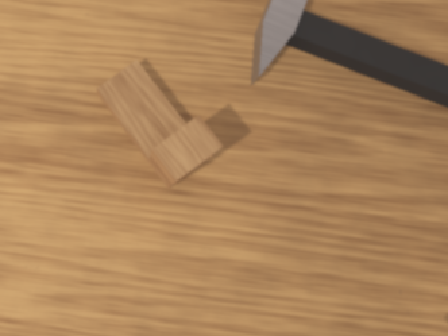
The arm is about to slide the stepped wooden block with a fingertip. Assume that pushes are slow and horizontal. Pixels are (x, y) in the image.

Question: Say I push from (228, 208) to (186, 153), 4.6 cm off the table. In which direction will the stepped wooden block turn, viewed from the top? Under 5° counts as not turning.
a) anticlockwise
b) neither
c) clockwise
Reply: b
